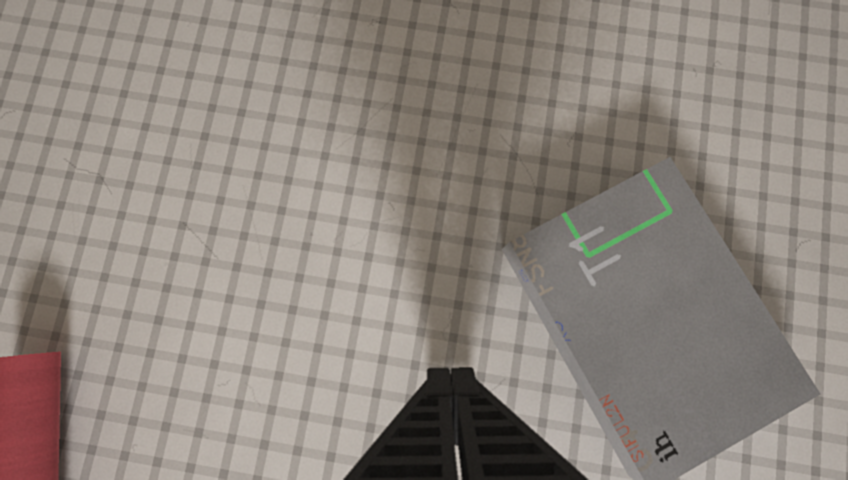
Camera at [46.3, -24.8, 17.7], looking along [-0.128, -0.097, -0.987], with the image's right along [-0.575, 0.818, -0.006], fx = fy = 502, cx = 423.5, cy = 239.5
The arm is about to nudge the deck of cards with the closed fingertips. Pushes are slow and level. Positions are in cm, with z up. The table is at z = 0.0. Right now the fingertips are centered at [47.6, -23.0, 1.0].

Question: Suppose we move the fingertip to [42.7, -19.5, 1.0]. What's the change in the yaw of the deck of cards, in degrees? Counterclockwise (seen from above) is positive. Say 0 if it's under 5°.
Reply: 0

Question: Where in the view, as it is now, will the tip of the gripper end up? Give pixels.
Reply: [624, 327]

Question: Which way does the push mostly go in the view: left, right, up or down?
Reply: right

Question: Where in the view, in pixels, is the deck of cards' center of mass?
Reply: [649, 316]
